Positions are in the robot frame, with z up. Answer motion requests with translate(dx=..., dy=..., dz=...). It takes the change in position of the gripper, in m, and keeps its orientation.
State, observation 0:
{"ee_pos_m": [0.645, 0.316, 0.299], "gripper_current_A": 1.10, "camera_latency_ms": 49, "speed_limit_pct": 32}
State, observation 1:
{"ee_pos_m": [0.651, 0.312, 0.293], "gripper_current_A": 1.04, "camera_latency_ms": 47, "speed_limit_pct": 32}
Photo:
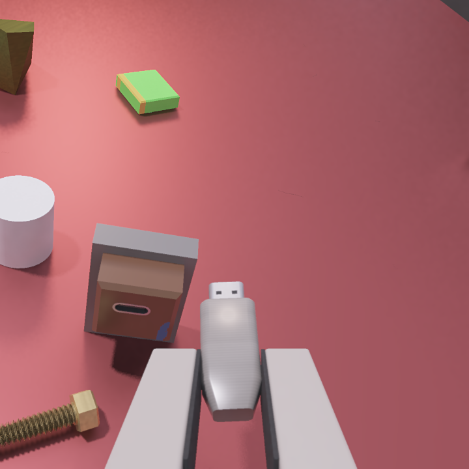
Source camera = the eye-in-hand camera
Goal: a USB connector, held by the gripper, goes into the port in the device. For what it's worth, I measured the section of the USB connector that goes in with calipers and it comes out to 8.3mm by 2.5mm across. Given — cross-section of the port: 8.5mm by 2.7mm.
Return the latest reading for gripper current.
1.04 A
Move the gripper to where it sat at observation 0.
translate(dx=-0.006, dy=0.004, dz=0.006)
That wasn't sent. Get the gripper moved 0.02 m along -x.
translate(dx=-0.020, dy=0.000, dz=0.000)
